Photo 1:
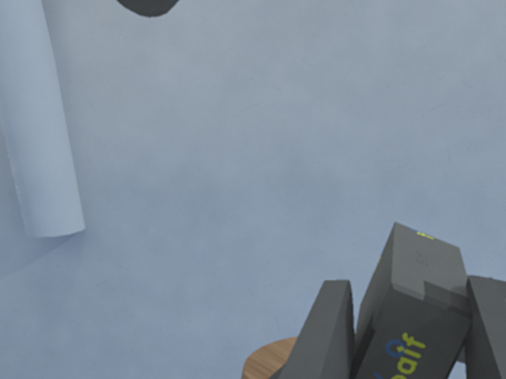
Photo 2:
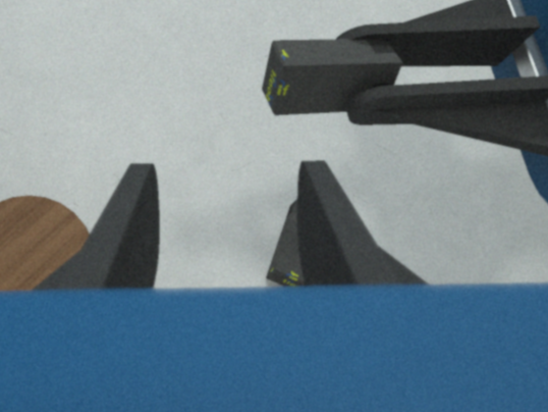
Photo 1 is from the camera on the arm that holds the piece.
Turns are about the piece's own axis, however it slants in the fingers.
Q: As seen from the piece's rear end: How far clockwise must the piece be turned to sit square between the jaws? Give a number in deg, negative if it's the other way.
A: -23
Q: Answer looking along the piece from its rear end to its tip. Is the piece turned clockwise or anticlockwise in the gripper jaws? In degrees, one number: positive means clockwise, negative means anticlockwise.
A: 23
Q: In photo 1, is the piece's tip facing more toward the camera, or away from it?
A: away
